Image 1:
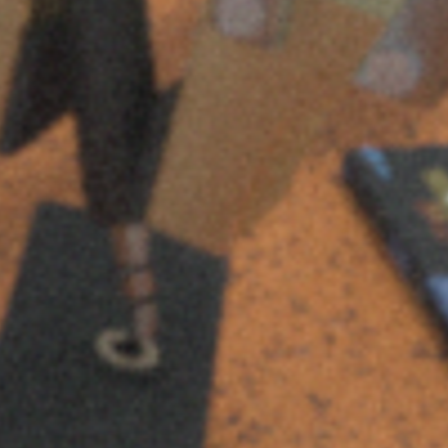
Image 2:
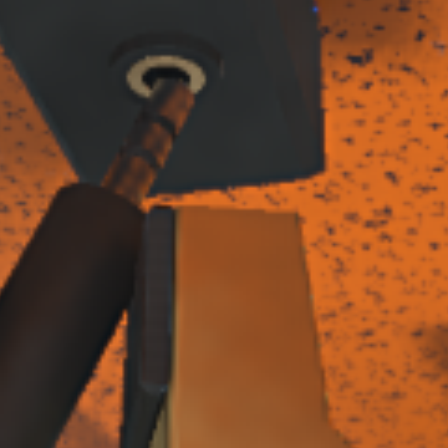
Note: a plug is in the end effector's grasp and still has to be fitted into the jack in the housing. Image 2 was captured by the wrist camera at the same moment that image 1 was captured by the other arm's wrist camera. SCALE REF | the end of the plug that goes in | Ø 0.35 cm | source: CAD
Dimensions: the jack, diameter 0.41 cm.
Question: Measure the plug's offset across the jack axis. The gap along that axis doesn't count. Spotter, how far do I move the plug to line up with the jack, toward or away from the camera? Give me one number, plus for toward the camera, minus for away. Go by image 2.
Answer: -0.8 mm
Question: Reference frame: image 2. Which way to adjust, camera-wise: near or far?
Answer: Far.
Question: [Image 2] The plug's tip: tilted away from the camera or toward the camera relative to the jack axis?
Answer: Away
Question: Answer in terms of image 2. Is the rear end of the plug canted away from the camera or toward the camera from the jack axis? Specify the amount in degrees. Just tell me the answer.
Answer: Toward, 4°
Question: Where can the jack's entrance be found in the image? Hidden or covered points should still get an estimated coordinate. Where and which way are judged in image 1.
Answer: [127, 349]
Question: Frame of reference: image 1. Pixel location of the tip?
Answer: [142, 337]
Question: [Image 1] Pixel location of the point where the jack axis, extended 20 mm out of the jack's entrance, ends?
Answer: [171, 187]
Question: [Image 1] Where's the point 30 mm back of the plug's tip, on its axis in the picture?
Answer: [110, 62]
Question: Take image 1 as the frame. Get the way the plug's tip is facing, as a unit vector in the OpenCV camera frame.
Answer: [0.13, 0.93, 0.34]
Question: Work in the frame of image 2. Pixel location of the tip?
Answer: [177, 87]
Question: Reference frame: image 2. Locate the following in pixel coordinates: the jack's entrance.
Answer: [166, 78]
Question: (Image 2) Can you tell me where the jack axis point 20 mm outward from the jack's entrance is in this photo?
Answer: [158, 296]
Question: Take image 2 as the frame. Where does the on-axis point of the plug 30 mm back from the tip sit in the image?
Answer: [13, 391]
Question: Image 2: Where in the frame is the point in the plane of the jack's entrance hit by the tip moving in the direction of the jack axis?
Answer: [177, 72]
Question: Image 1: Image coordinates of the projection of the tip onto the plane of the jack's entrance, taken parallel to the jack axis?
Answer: [138, 348]
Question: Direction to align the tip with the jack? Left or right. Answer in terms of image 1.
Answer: Left
